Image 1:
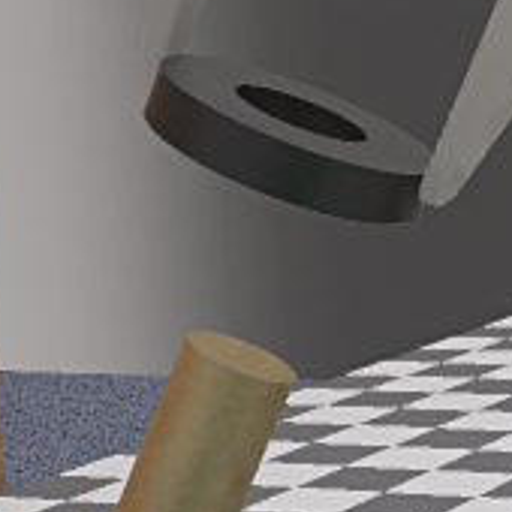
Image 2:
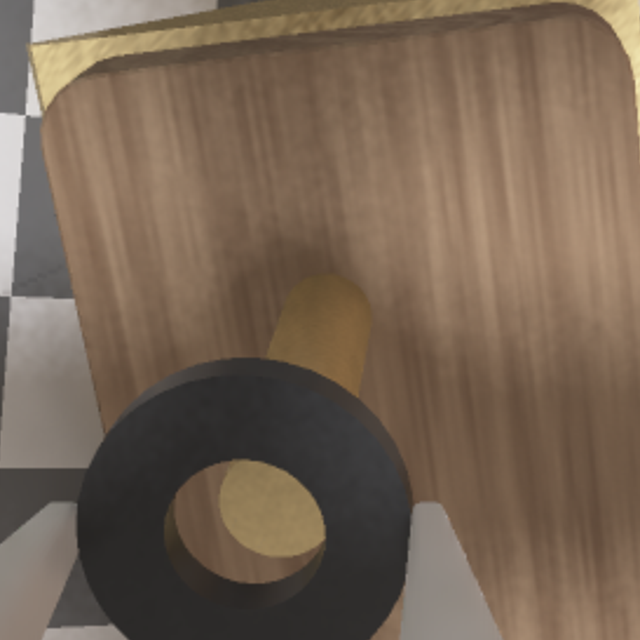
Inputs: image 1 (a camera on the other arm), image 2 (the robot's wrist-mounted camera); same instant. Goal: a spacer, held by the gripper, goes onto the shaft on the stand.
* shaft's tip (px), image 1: (241,356)
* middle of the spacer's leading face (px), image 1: (282,163)
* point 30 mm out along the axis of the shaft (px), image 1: (362,64)
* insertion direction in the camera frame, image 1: [-0.40, 0.89, 0.20]
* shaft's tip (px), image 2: (278,503)
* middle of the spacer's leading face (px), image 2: (252,512)
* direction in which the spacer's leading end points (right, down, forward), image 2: [-0.02, -0.30, 0.95]
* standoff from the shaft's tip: 20.0 mm
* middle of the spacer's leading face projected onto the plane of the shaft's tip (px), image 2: (280,416)
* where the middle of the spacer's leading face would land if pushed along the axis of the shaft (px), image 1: (200,364)

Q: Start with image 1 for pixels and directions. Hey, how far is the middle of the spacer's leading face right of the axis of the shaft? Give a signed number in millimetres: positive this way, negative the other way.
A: -3.2

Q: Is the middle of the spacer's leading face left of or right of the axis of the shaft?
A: left

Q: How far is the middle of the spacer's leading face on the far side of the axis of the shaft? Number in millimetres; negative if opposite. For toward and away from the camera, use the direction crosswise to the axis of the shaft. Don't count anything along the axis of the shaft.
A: -8.1

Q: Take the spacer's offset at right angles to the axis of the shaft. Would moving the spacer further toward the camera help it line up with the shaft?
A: No

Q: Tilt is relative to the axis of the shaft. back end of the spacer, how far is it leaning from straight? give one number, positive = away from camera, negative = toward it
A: -3°

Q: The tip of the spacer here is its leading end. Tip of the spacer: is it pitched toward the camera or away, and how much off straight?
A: Away, 3°

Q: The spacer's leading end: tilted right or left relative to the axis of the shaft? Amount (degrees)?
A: right, 2°

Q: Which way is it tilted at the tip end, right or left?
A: right
